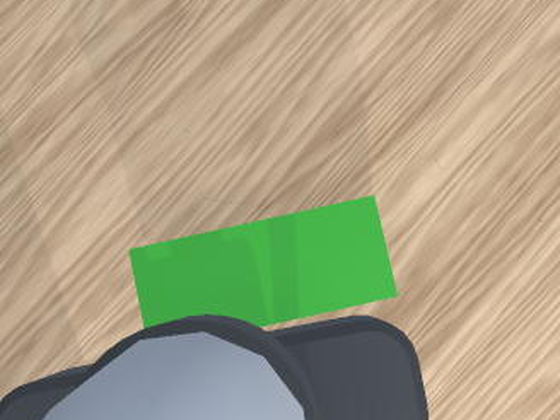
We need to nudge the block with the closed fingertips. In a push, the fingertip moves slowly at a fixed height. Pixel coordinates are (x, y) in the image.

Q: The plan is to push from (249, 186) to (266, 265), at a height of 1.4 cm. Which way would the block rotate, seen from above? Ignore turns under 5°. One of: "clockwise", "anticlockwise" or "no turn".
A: no turn
